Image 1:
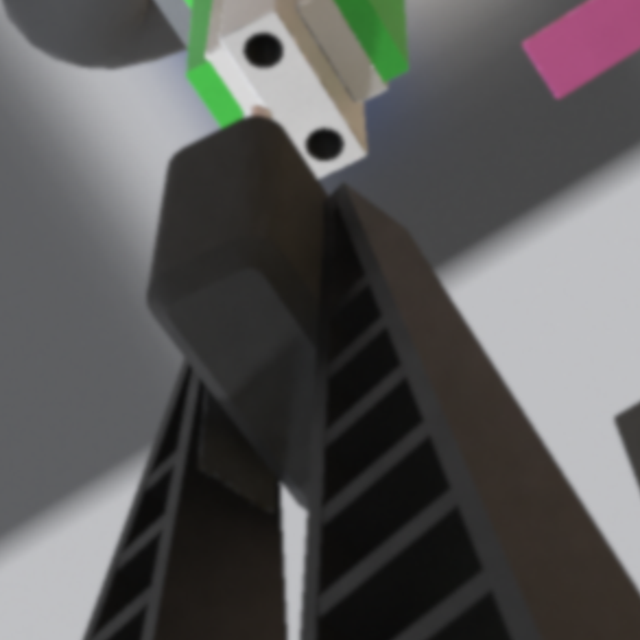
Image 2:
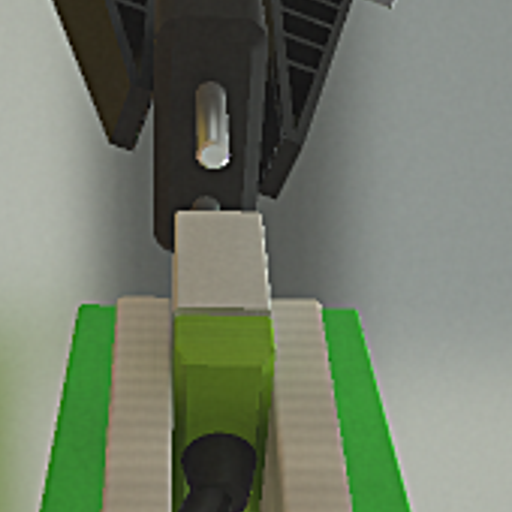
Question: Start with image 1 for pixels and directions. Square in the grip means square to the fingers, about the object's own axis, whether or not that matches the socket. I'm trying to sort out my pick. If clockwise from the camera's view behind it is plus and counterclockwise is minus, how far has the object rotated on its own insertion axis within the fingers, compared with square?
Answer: 20°
